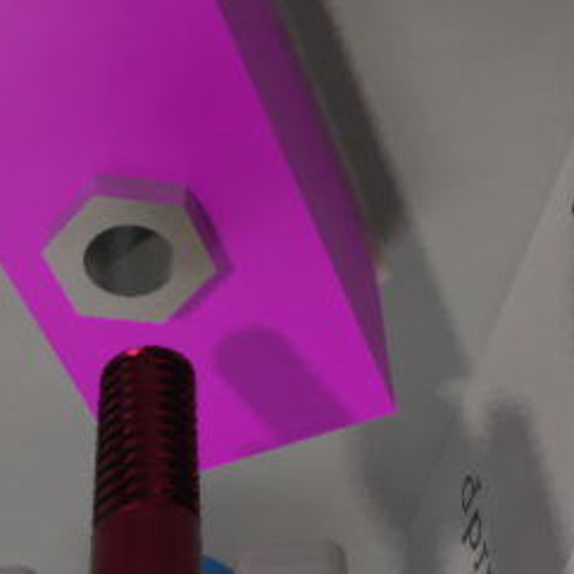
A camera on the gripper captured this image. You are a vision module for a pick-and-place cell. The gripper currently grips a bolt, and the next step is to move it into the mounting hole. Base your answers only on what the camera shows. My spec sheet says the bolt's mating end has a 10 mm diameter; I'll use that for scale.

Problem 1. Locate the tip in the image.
[148, 376]

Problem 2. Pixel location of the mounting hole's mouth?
[129, 261]

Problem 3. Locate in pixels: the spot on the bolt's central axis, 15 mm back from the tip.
[146, 505]

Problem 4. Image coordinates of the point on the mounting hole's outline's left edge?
[83, 257]

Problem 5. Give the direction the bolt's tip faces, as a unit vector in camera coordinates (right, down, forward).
[-0.15, -0.53, 0.84]

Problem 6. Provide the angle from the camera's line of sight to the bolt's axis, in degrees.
49

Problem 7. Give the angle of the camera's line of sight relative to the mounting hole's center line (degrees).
40

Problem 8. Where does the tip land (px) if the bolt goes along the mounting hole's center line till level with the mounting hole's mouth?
[158, 275]

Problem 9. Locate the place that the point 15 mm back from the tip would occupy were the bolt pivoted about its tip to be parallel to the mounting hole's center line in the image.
[135, 497]

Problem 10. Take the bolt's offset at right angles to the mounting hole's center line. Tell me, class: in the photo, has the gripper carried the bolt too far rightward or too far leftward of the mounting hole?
It has carried it too far rightward.

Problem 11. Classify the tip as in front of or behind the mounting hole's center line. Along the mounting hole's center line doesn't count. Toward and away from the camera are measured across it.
Behind

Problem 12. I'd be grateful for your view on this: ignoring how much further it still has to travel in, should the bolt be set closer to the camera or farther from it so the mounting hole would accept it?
closer

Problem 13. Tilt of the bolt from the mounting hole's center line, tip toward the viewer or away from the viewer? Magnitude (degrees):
4 degrees toward
